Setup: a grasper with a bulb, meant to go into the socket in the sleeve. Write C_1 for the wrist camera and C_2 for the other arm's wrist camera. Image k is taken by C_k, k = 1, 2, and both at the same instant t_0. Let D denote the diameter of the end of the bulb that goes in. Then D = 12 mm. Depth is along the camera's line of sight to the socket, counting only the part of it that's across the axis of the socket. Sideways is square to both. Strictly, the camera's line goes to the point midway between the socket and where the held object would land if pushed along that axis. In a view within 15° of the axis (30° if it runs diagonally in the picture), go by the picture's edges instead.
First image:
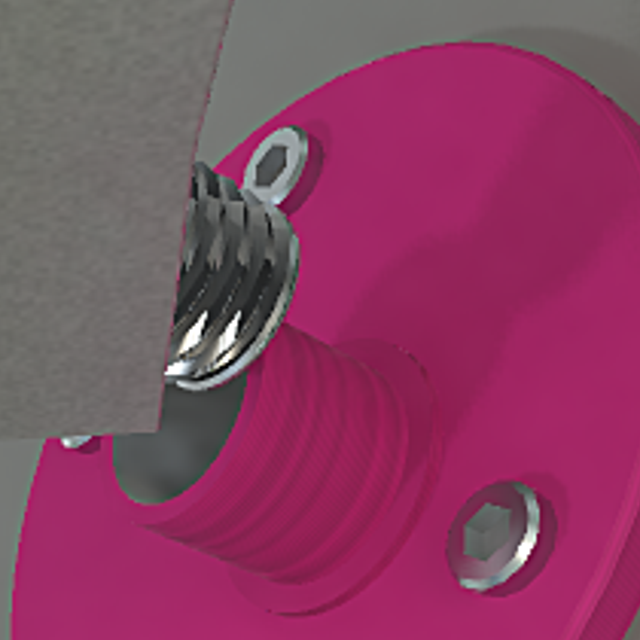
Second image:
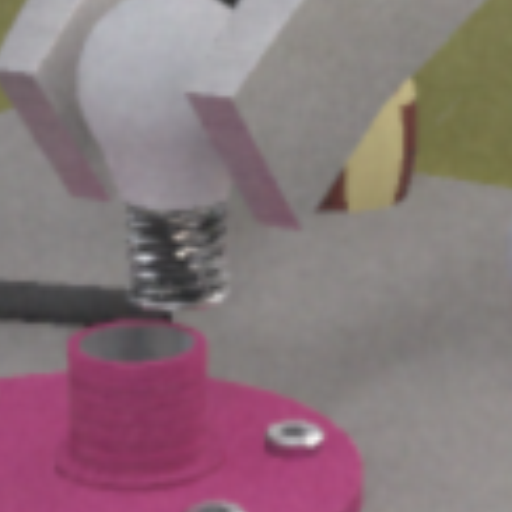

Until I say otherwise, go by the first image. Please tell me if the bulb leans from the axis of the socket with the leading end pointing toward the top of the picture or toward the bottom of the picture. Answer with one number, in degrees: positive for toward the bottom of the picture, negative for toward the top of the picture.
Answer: +1
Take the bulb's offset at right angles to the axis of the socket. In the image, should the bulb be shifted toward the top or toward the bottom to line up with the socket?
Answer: Toward the bottom
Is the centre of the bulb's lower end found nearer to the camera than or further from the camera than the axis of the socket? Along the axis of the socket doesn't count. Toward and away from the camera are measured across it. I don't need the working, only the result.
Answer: nearer
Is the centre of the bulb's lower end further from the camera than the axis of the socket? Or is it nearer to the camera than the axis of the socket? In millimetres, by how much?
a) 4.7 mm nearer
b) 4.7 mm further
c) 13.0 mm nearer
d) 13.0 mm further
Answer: a
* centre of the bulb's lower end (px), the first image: x=234, y=303
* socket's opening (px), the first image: x=177, y=408
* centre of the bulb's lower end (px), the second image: x=178, y=297
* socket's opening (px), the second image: x=136, y=342
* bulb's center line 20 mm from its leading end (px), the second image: x=173, y=128
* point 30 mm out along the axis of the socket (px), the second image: x=130, y=83
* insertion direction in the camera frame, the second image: [-0.01, 0.96, 0.27]
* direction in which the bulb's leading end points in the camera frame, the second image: [0.00, 0.97, 0.25]
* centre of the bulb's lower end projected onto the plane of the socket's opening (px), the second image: x=178, y=321
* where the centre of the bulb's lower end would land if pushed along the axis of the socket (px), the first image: x=269, y=321
